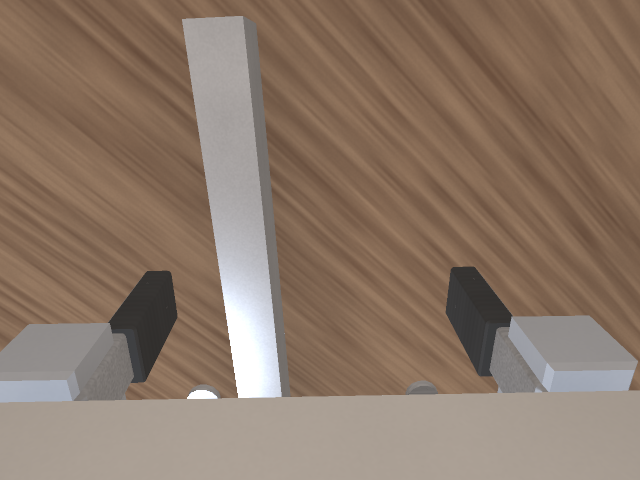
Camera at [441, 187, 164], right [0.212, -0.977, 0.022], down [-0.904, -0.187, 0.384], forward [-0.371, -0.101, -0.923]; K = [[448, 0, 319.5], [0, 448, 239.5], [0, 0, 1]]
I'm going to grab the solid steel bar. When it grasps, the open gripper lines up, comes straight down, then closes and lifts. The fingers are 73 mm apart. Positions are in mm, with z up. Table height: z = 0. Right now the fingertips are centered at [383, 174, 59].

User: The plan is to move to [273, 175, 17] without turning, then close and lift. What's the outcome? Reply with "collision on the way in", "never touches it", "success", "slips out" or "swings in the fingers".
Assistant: swings in the fingers

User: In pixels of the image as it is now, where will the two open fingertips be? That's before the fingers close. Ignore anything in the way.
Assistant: [175, 461] and [340, 458]

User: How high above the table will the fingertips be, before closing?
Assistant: 17 mm

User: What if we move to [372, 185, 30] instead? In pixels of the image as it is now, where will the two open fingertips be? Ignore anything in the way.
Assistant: [163, 273] and [382, 270]

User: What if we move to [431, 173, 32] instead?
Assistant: [220, 101] and [477, 100]
